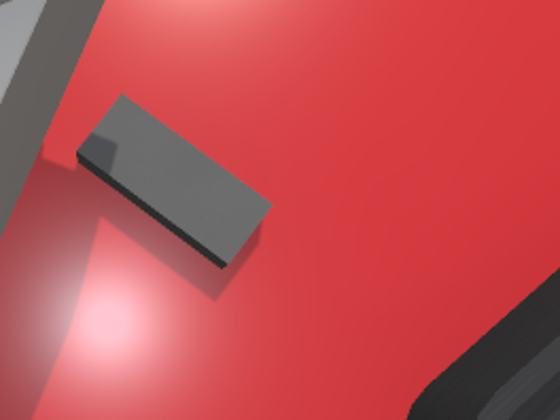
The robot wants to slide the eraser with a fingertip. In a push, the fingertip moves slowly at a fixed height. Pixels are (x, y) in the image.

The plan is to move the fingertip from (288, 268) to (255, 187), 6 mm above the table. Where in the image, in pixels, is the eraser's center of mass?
(172, 182)

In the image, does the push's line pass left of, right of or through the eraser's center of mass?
Right of it

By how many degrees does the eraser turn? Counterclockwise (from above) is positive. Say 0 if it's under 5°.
21
